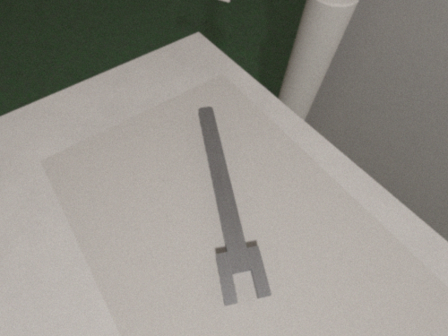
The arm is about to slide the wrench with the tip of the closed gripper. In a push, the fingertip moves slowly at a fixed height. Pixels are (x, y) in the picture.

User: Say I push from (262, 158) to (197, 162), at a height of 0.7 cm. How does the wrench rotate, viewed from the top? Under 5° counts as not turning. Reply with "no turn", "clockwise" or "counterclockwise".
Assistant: counterclockwise
